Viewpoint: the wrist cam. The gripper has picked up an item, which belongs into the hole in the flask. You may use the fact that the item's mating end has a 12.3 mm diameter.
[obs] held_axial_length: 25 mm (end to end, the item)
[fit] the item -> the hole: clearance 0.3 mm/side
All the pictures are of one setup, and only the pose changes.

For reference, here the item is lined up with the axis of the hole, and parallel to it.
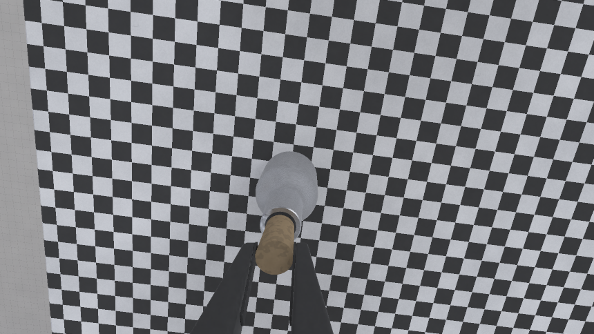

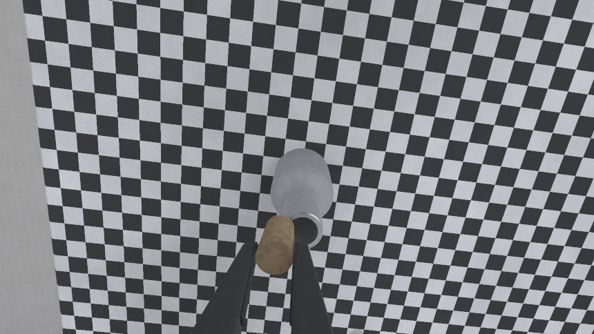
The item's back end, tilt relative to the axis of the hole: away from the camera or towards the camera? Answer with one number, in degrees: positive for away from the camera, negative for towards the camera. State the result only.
-3

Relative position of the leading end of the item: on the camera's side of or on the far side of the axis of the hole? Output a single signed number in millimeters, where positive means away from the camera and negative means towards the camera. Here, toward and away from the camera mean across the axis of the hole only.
-1.2
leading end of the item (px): (280, 228)
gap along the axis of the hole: 0.5 mm

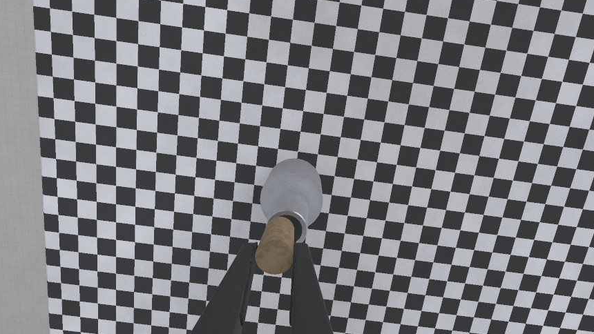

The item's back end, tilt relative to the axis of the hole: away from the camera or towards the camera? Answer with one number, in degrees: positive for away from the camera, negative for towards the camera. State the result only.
0
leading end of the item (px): (280, 230)
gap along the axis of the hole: 0.6 mm

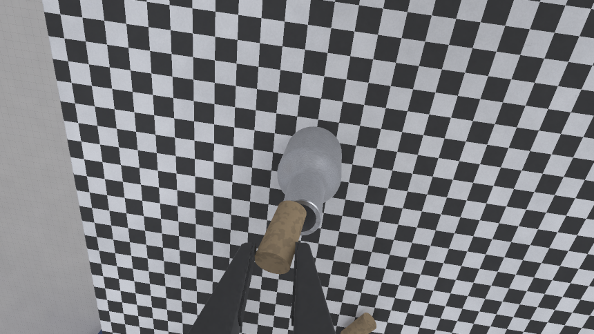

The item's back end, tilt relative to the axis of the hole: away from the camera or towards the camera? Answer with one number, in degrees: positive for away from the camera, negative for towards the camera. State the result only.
21

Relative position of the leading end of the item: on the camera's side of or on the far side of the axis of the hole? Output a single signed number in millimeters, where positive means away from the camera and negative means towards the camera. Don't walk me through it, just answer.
-3.9
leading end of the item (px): (292, 210)
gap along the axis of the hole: 2.3 mm
